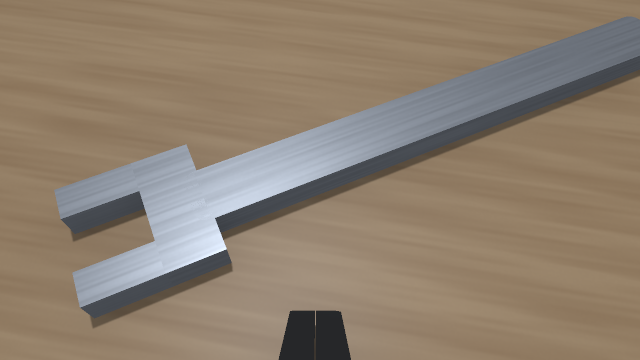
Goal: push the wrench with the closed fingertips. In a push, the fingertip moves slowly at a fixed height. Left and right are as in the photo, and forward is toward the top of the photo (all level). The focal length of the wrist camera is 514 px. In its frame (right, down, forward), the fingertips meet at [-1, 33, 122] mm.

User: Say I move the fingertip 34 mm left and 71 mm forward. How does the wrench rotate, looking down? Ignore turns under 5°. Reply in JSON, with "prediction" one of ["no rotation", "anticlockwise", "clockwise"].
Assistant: {"prediction": "clockwise"}

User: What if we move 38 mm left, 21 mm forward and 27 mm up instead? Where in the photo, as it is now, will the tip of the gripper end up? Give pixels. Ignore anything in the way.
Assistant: [138, 186]
